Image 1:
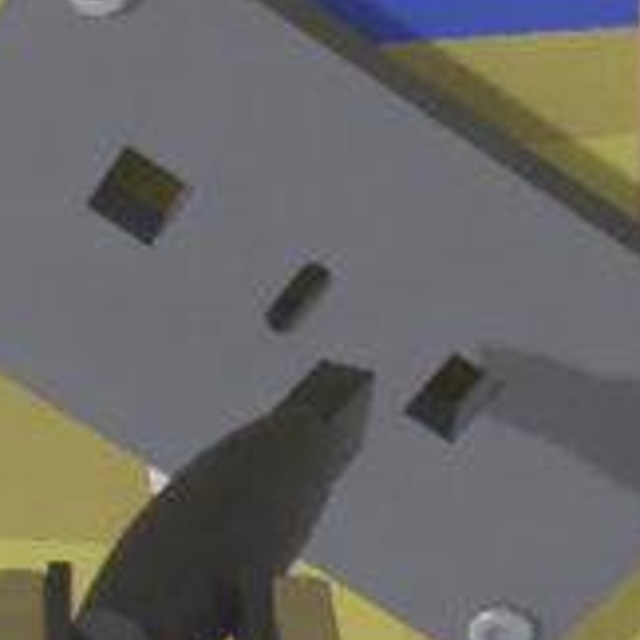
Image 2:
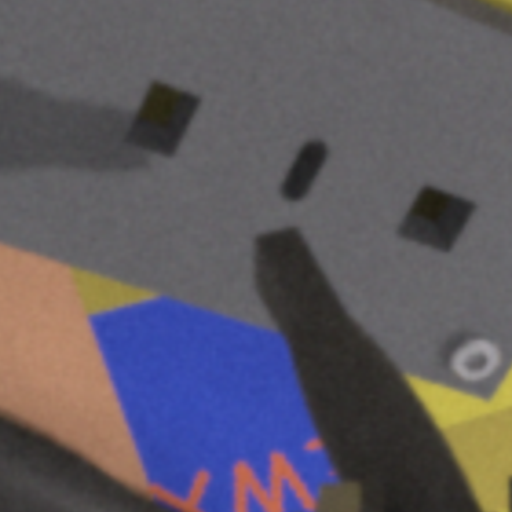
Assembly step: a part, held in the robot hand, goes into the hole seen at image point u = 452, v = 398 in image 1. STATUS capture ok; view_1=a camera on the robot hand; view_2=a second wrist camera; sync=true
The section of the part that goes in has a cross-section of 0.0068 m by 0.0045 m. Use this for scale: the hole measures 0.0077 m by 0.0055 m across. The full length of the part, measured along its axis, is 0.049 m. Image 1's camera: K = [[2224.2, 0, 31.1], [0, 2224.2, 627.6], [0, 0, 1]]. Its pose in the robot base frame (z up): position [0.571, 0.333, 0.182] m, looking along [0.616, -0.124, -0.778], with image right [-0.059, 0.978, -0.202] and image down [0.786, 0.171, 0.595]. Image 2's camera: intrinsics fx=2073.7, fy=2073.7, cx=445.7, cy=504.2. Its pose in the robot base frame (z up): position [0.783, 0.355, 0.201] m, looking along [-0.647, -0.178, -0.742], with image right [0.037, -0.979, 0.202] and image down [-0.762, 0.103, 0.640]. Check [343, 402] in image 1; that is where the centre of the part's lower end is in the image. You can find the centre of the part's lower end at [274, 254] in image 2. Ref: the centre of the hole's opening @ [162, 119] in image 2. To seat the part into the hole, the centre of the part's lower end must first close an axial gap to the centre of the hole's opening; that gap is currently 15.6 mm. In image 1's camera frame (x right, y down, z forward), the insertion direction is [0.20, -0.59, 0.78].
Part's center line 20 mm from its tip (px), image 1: [262, 491]
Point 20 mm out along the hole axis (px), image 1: [439, 525]
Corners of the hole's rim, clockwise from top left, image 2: [153, 79], [202, 97], [171, 158], [123, 141]
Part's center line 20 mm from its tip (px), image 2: [351, 389]
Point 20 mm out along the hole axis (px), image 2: [183, 224]
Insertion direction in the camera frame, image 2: [-0.20, -0.64, 0.74]
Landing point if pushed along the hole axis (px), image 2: [253, 174]
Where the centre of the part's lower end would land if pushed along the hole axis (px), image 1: [360, 309]
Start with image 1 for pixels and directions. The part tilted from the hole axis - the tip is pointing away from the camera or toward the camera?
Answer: Away
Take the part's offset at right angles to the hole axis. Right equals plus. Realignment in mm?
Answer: 9 mm
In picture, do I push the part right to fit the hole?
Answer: Yes
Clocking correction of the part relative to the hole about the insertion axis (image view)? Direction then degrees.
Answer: CW 28.1 deg
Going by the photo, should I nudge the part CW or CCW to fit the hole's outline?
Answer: Nudge it 28.1° CW.
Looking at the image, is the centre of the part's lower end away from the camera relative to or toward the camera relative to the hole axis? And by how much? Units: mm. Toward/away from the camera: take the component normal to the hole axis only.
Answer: Toward, 8 mm
